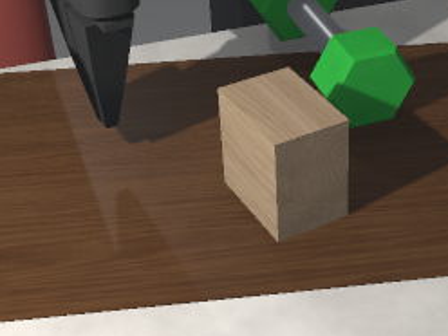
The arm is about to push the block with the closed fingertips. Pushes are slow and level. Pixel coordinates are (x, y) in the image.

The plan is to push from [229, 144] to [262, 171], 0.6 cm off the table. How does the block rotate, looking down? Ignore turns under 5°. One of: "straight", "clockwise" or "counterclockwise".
straight
